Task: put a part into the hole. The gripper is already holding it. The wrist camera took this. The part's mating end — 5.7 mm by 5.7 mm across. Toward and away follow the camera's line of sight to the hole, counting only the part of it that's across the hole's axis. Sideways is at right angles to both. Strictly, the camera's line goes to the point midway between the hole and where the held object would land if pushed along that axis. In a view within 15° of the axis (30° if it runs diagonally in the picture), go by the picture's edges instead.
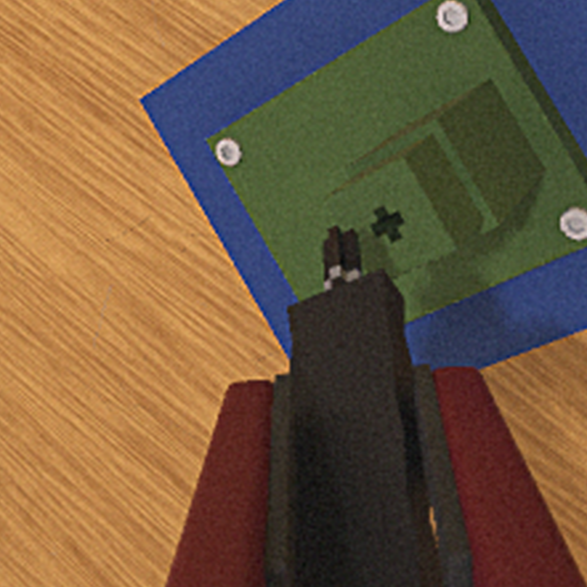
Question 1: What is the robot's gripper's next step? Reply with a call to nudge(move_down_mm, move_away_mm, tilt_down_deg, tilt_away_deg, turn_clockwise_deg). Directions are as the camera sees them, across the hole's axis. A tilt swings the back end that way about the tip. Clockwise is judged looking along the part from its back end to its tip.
nudge(3.4, 0.4, -34, 5, -10)
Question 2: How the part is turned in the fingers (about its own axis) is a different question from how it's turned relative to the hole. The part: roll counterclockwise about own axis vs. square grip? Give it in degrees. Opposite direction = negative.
24
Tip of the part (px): [340, 237]
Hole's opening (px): [387, 224]
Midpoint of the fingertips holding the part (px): [354, 397]
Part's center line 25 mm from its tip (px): [350, 359]
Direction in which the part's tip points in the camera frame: [-0.01, -0.56, 0.83]
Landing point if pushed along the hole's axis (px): [376, 208]
